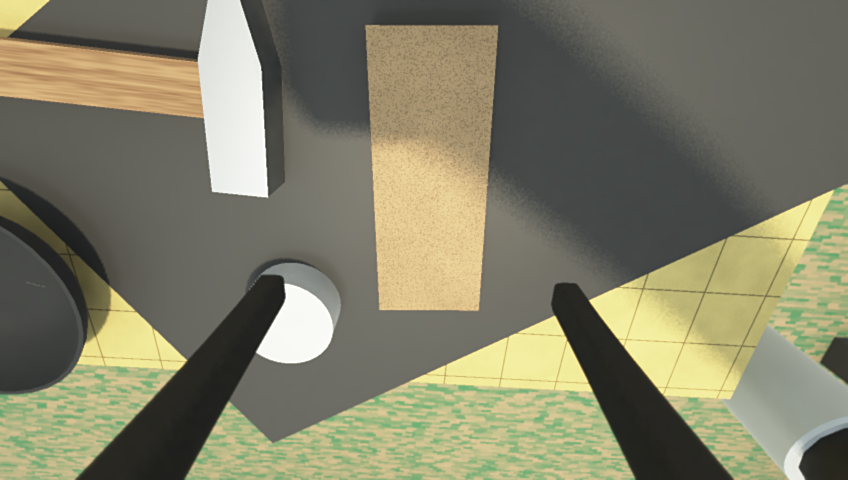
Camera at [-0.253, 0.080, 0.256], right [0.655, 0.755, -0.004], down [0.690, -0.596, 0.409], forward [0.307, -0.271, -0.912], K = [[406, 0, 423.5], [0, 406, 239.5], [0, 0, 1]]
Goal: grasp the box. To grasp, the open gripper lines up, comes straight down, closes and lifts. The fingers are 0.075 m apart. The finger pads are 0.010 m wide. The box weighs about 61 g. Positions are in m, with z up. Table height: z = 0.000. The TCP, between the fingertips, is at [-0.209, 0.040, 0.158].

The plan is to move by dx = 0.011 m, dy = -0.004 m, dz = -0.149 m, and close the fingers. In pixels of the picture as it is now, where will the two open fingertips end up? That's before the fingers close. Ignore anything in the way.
[369, 180] and [489, 183]

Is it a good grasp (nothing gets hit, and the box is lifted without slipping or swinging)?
Yes.

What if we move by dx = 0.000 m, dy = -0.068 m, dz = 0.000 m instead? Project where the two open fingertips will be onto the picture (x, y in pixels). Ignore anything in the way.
[146, 406] and [376, 411]

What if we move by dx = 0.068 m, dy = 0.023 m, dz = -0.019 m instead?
[487, 347] and [695, 352]
